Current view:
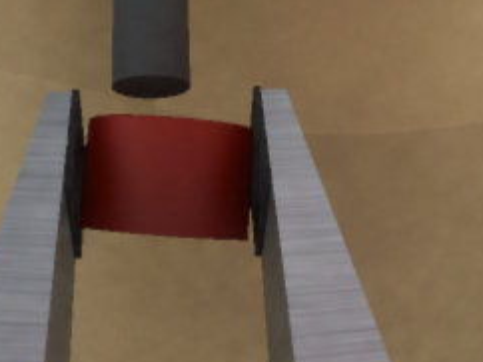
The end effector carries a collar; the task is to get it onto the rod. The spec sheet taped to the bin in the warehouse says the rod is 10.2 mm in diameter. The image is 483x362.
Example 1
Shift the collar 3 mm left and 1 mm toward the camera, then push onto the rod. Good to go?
No. Tilt the collar's back end 5 degrees right and 9 degrees toward the camera, pivoting on its leading end. Then make that move, and push it straight on.
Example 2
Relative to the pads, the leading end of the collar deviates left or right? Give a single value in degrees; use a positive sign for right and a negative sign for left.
5
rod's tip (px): (150, 87)
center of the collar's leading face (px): (171, 125)
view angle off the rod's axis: 72 degrees
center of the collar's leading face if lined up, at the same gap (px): (151, 124)
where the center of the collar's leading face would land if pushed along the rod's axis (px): (171, 88)
